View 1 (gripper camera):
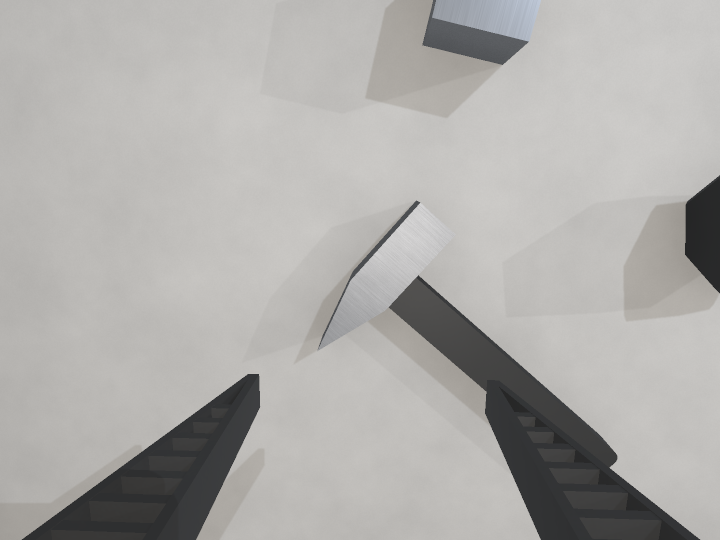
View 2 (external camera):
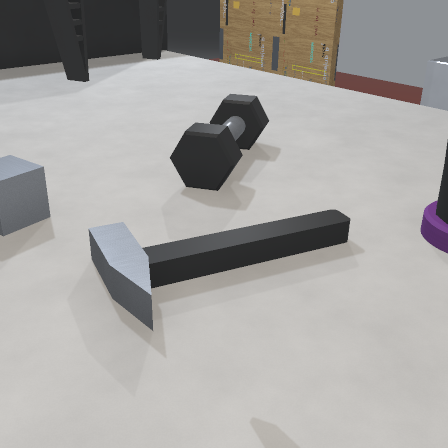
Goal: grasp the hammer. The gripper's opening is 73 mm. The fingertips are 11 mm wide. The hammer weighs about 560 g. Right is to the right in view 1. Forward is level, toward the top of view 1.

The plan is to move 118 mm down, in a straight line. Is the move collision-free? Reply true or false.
true
